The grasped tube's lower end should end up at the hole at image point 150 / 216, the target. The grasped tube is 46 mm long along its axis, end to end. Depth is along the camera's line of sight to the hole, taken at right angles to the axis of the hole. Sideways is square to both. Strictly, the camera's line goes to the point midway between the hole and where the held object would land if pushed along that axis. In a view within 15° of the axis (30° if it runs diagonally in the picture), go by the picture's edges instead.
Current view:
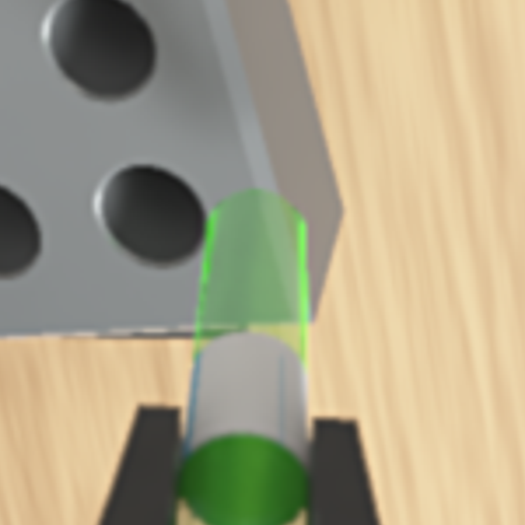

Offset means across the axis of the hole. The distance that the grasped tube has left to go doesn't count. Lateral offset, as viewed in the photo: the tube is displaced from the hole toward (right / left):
Right
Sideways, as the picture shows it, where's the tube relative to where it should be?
Too far right
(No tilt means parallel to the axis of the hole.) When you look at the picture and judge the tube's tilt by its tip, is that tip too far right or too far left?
The tip is too far left.
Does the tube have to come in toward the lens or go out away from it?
out
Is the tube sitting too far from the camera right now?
No
